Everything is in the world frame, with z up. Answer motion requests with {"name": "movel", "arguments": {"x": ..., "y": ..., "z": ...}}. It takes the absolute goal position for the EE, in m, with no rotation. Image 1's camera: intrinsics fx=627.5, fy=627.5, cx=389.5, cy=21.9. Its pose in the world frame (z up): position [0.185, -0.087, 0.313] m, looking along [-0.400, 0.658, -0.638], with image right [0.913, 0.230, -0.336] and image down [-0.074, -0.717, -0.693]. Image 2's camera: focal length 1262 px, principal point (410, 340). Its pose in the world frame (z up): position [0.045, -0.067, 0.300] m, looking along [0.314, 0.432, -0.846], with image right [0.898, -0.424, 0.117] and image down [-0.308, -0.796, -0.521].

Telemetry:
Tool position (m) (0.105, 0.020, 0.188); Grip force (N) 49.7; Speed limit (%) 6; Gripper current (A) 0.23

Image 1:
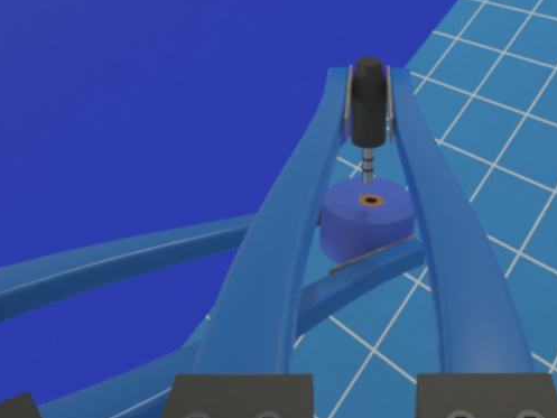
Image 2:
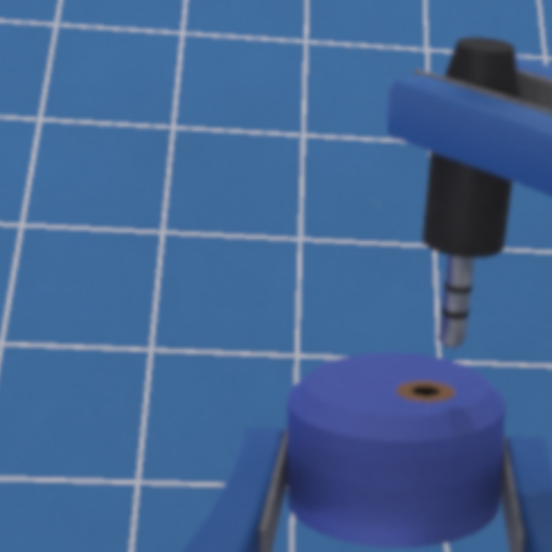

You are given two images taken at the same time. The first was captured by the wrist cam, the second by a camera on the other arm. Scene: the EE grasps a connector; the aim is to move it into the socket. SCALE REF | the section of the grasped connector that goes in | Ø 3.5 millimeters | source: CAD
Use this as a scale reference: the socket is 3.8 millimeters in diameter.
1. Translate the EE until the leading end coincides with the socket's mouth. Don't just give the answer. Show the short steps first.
Now at (0.105, 0.020, 0.188)
Move by (-0.003, -0.001, -0.010)
x: 0.105 - 0.003 = 0.102
y: 0.020 - 0.001 = 0.019
z: 0.188 - 0.010 = 0.178
Answer: {"name": "movel", "arguments": {"x": 0.102, "y": 0.019, "z": 0.178}}
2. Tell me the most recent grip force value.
49.7 N
